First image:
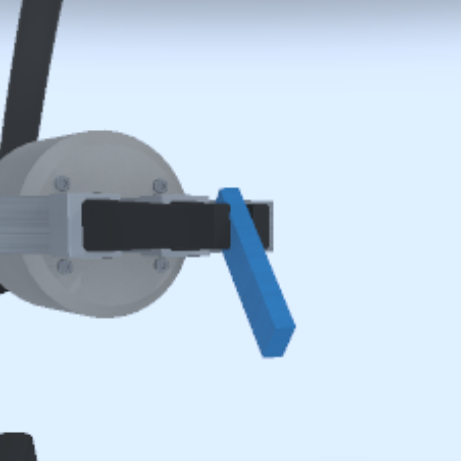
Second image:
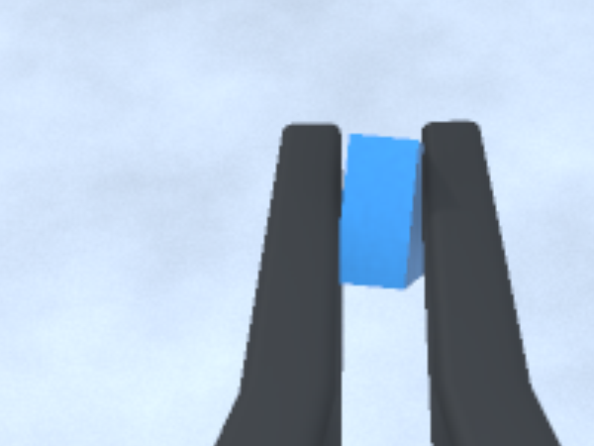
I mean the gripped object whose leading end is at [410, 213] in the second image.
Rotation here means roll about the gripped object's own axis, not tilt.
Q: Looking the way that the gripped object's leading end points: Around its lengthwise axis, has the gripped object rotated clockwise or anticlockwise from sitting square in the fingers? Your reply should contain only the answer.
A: clockwise
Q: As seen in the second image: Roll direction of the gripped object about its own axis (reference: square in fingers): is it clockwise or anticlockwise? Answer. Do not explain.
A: clockwise
